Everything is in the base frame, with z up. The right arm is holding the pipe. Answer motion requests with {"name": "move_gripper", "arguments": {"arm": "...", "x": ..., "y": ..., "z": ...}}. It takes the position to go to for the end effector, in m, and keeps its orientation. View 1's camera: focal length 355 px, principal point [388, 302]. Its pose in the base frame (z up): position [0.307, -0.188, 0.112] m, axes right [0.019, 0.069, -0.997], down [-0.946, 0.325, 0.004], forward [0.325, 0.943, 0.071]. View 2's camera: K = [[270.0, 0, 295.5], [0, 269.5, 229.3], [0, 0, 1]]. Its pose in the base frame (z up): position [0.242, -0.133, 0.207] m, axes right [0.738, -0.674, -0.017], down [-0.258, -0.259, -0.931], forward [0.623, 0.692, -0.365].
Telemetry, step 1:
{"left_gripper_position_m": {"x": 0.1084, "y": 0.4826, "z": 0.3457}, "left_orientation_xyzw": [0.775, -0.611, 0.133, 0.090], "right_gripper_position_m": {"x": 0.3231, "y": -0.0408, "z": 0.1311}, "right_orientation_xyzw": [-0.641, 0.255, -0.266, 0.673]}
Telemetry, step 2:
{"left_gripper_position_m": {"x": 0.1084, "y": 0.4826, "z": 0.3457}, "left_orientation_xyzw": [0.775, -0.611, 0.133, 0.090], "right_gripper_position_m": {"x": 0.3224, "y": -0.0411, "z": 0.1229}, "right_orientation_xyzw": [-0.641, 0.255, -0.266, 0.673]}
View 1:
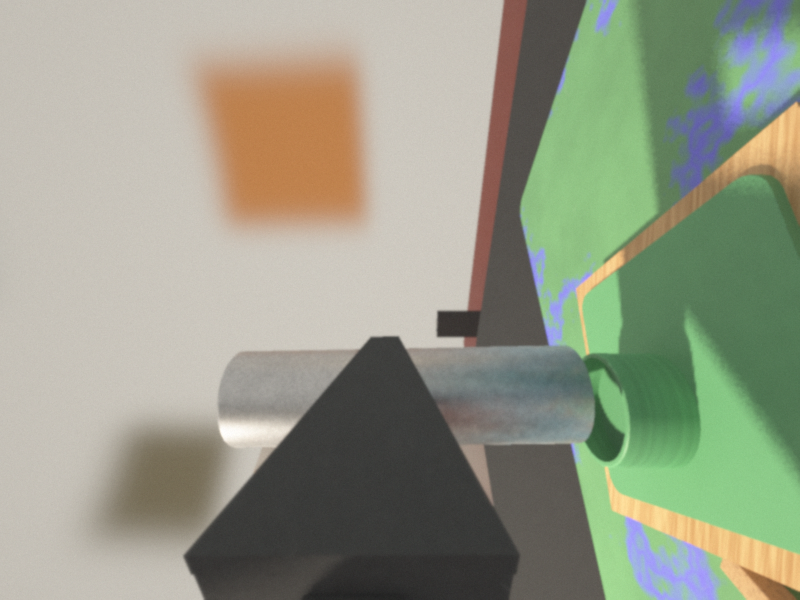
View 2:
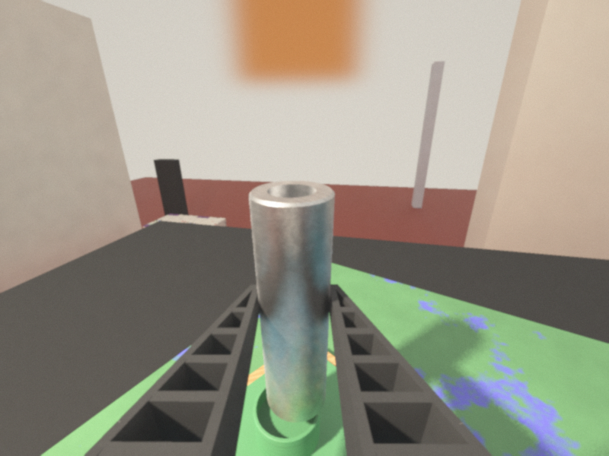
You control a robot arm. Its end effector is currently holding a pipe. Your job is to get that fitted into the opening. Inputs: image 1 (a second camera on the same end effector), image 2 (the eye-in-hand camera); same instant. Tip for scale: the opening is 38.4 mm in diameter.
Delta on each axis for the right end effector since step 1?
{"x": -0.0007, "y": -0.0003, "z": -0.0082}
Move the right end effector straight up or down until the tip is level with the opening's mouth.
{"name": "move_gripper", "arguments": {"arm": "right", "x": 0.3224, "y": -0.0411, "z": 0.1121}}
